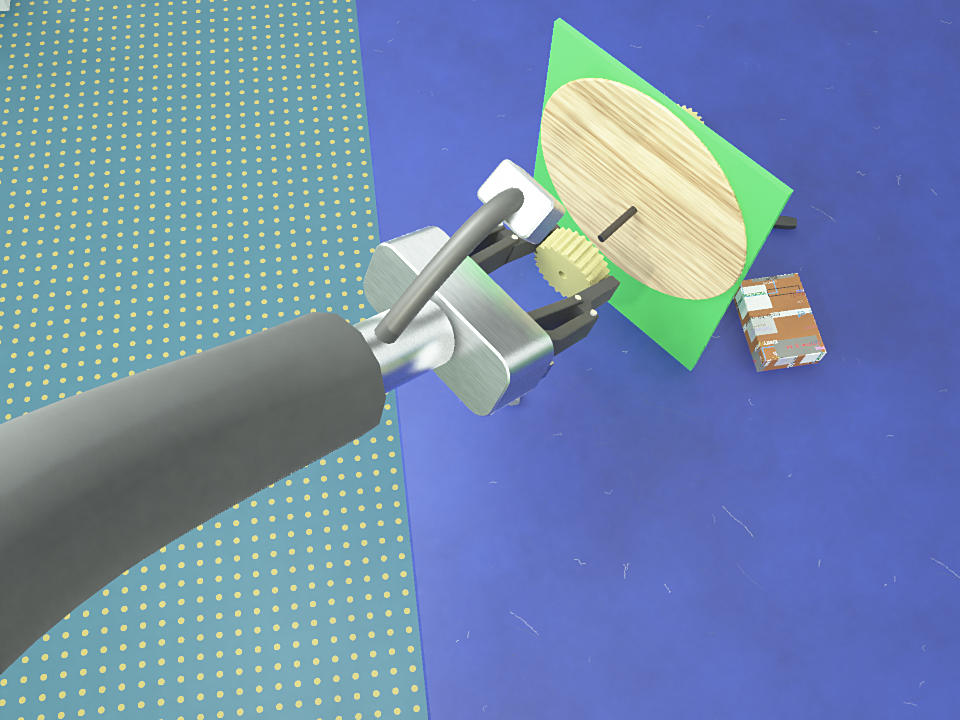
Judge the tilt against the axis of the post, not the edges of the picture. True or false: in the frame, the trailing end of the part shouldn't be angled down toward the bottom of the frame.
True
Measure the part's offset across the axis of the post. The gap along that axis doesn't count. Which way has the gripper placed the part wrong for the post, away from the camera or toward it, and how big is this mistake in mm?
Away from the camera, 5.8 mm.
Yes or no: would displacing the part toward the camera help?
Yes
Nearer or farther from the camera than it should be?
farther
